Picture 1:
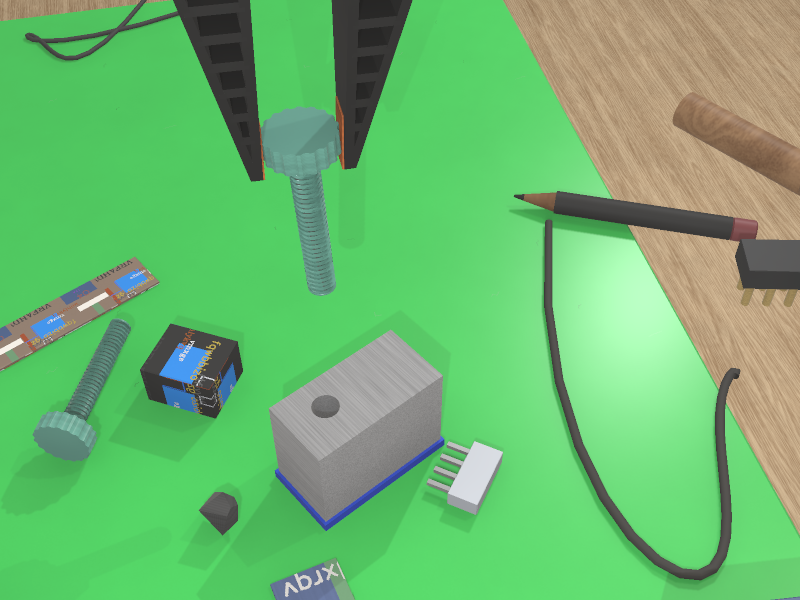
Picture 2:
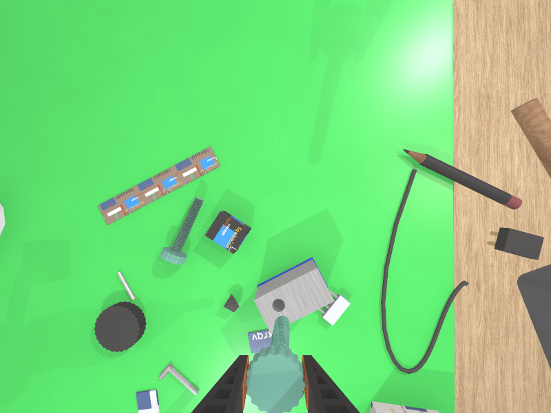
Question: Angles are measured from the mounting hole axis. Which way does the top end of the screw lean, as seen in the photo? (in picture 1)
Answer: Left
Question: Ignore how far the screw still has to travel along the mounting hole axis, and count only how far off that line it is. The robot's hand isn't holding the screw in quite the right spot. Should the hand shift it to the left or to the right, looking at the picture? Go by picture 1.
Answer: It should shift it to the left.
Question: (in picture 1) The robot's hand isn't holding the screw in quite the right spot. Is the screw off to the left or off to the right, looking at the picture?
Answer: It's off to the right.
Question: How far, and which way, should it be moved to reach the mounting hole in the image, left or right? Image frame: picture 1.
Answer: 3.3 mm left
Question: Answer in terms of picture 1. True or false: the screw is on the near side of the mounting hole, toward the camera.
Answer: False
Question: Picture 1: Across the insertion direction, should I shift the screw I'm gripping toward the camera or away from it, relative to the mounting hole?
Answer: I should shift it toward the camera.
